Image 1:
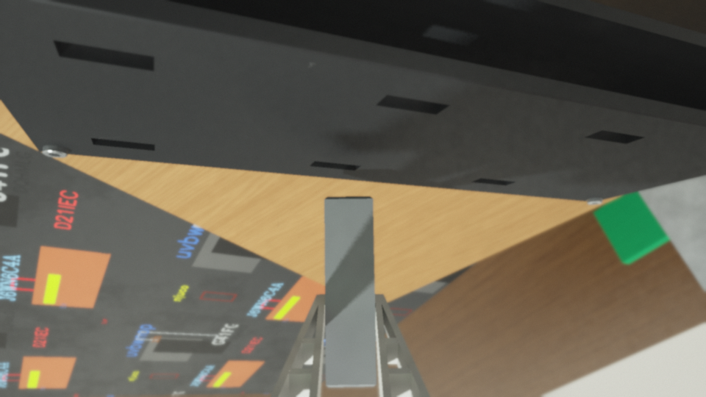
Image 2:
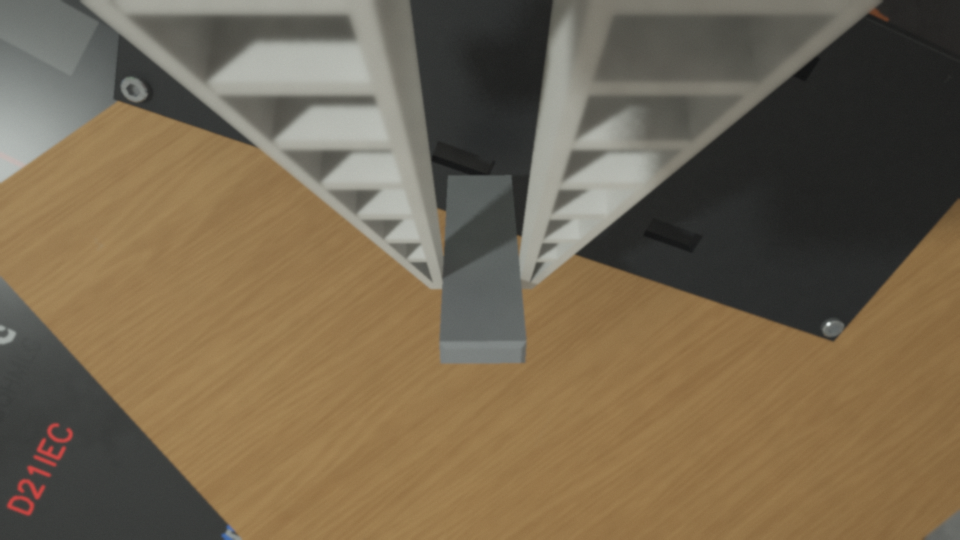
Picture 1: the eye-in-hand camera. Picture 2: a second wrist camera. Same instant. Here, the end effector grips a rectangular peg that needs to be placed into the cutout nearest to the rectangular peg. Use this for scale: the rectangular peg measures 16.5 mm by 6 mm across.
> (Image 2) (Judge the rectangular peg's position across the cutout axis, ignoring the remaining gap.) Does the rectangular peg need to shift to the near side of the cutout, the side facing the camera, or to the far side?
near
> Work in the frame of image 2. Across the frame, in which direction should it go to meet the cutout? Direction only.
left
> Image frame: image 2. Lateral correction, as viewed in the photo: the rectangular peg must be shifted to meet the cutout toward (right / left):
Left
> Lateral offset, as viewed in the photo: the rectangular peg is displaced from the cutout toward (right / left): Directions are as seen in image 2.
Right
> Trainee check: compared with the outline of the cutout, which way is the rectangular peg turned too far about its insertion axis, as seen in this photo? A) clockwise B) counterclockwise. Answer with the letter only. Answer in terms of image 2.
B
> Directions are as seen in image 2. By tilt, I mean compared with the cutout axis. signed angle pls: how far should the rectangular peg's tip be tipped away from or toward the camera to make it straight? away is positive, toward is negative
+6°
